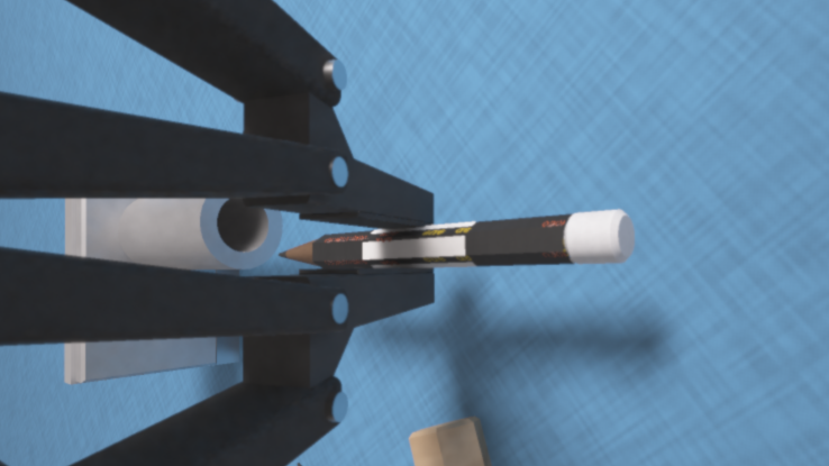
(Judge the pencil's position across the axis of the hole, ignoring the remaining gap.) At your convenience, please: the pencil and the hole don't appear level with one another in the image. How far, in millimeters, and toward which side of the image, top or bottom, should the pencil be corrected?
Toward the top, 9.4 mm
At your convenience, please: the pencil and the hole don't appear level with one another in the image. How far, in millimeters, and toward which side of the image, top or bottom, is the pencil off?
Toward the bottom, 9.4 mm
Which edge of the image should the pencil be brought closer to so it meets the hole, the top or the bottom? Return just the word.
top
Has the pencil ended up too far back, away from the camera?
Yes
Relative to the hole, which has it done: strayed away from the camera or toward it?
away
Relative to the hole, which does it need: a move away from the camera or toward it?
toward
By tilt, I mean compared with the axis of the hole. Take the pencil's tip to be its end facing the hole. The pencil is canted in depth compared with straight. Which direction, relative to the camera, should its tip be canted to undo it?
Away from the camera
